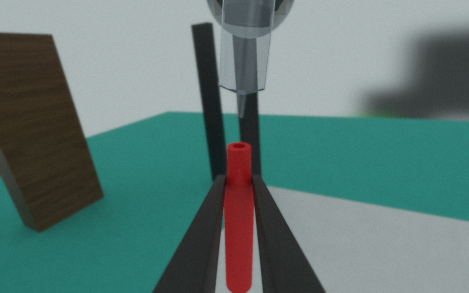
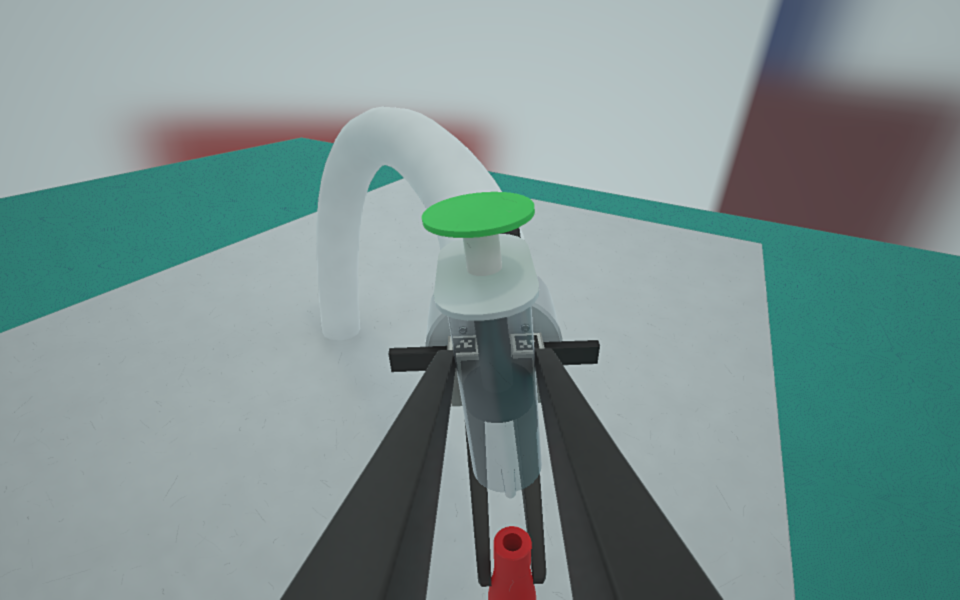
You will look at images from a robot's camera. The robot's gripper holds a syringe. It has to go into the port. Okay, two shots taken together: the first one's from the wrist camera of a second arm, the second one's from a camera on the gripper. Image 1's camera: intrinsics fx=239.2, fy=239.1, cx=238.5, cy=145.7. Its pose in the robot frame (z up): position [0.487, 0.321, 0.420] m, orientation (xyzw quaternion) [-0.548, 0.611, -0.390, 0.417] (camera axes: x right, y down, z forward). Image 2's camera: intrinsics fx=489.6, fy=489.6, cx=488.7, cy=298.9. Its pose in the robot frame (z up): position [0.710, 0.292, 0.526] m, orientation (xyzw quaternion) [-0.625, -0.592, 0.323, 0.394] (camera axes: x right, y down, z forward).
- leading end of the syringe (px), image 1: (239, 117)
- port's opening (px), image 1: (238, 146)
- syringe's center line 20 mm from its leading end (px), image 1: (242, 74)
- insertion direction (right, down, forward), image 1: [0.00, 0.93, 0.36]
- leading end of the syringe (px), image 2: (510, 493)
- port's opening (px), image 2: (512, 542)
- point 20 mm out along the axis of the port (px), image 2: (512, 501)
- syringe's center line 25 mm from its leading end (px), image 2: (504, 438)
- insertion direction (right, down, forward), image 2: [0.02, 0.88, 0.48]
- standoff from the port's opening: 17 mm
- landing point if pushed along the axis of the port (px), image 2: (510, 528)
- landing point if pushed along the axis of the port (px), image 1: (239, 149)
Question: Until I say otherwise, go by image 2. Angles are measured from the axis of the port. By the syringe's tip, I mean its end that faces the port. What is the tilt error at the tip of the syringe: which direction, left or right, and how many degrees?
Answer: Right, 5°
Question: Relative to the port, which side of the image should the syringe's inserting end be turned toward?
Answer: Left
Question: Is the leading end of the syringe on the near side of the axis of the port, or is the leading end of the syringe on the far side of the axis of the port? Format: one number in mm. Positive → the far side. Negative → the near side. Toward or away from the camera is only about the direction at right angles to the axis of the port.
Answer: +5
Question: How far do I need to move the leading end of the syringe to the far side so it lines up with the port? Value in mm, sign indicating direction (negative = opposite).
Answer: -5
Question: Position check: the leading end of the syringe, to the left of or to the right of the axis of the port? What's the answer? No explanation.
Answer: left
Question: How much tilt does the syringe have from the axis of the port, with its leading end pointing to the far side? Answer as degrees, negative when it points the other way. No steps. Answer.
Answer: +1
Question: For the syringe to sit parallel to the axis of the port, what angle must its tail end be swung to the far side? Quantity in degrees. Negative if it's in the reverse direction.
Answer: +1
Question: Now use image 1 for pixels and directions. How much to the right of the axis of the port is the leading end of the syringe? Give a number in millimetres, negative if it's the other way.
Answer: 0
